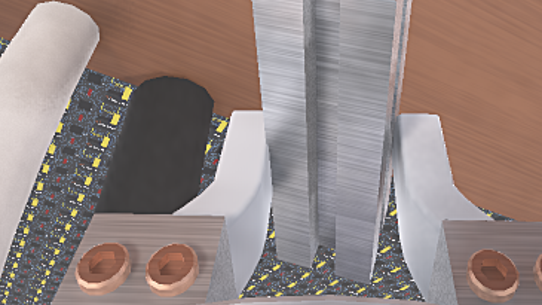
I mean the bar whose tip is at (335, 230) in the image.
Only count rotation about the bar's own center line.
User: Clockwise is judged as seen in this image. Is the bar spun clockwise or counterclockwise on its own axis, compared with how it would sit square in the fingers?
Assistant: clockwise
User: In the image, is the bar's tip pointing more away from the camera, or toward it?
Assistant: away
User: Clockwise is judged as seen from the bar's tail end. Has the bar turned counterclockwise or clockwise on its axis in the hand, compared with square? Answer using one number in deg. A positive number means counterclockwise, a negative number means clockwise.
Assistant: -15
